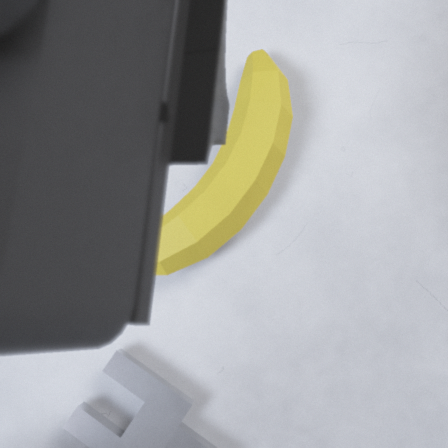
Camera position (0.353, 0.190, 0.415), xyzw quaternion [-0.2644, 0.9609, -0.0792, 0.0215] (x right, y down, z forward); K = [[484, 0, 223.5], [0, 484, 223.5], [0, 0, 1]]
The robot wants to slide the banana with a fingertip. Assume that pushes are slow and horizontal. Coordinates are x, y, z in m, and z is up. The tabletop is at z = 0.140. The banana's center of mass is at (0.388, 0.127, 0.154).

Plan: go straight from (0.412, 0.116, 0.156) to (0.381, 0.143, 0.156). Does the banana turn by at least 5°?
Yes

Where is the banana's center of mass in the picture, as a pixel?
(228, 172)
